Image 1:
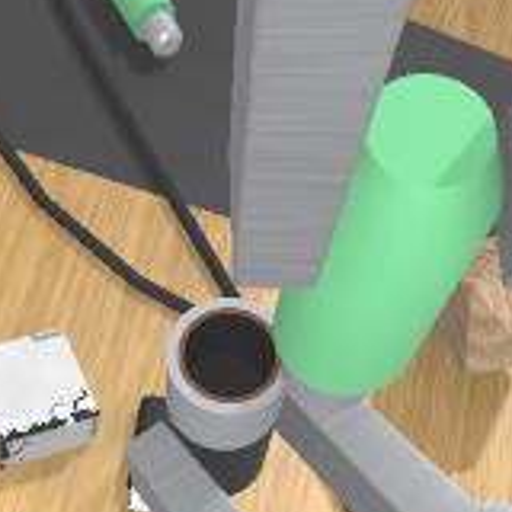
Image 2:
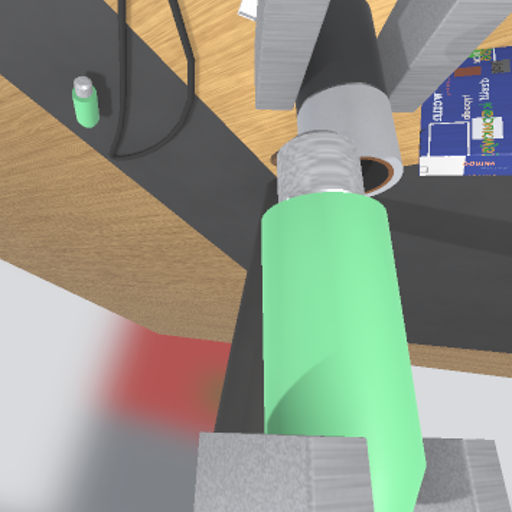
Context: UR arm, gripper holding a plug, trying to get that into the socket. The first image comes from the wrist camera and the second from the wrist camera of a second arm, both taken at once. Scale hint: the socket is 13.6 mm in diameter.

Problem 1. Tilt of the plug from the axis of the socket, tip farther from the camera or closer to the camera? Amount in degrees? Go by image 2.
Farther, 1°

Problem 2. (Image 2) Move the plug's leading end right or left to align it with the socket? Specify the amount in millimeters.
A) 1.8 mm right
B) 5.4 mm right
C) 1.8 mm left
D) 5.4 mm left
B

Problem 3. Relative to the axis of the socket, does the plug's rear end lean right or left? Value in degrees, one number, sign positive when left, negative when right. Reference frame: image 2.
+1

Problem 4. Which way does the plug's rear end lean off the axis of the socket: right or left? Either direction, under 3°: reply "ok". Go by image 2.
ok

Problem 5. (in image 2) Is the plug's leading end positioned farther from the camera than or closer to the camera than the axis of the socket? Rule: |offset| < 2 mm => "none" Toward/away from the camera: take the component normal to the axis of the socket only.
Closer

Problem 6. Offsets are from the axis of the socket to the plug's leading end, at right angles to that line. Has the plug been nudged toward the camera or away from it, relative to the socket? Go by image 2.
Toward it

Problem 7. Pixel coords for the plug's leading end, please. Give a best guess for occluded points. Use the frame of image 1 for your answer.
(325, 374)

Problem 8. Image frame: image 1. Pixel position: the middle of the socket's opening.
(229, 355)

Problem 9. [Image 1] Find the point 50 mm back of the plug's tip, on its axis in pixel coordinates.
(419, 153)

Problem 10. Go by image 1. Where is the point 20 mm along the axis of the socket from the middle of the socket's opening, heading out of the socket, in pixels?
(239, 286)

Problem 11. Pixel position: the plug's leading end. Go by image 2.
(316, 146)

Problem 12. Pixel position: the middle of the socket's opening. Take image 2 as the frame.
(351, 178)

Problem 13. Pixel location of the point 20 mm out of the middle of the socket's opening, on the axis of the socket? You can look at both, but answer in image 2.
(365, 279)

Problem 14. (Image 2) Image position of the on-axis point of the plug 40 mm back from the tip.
(337, 404)

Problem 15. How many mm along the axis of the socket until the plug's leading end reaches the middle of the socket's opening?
0.3 mm

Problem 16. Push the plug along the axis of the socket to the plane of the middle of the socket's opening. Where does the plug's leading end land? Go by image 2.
(316, 145)

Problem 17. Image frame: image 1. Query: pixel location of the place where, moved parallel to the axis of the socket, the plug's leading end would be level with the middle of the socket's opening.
(324, 375)

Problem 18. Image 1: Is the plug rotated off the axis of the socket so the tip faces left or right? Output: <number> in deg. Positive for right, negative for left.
-1
